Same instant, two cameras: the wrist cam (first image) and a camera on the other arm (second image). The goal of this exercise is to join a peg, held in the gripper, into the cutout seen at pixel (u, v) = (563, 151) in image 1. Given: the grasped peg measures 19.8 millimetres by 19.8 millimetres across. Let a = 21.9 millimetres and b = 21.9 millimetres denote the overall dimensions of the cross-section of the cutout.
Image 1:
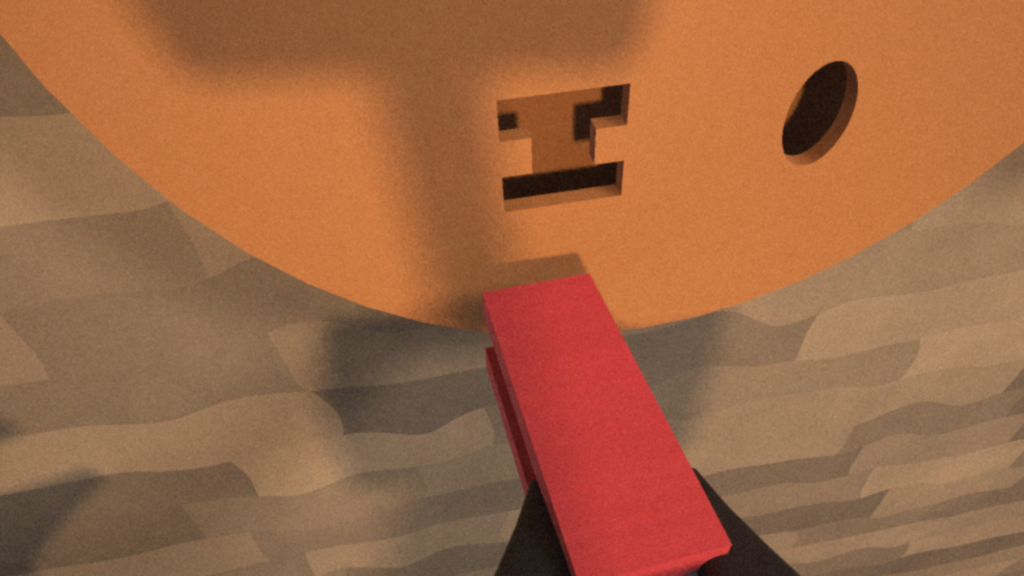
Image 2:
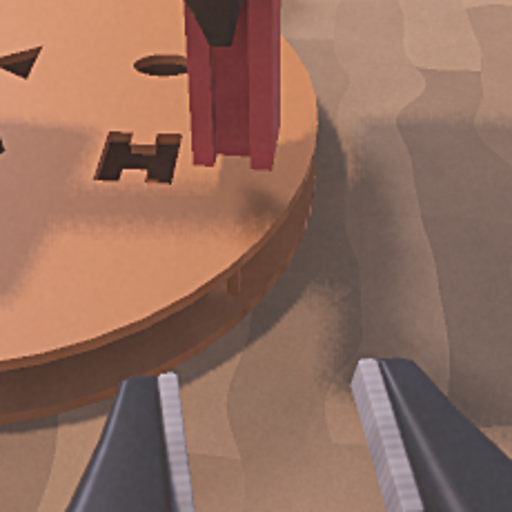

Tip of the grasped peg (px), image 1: [535, 321]
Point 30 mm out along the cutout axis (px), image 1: [613, 265]
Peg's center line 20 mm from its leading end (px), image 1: [568, 404]
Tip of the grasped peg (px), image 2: [237, 146]
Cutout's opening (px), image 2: [138, 156]
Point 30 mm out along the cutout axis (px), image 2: [128, 67]
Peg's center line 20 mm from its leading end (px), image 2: [235, 78]
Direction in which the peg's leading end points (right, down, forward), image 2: [0.08, 0.84, 0.54]
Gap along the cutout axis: 1.2 cm
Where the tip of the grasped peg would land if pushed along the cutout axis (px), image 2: [238, 180]
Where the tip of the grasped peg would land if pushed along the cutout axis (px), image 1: [524, 280]
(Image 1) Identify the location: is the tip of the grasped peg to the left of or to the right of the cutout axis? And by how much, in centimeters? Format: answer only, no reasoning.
Left, 1.5 cm
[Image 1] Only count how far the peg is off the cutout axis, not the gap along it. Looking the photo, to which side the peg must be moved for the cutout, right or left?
Right
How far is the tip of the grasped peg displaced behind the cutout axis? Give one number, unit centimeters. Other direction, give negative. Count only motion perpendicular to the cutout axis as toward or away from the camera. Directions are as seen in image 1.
2.6
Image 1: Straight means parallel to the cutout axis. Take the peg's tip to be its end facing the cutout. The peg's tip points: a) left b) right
a
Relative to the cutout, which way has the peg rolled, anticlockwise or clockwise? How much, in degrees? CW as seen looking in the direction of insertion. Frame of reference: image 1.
Clockwise, 3°
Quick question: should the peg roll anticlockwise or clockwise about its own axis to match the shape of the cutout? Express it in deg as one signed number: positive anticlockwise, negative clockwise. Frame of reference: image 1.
3
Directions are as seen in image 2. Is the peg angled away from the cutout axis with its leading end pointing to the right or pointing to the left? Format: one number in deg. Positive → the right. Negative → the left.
-1
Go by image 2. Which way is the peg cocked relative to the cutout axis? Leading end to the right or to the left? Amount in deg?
Left, 1°
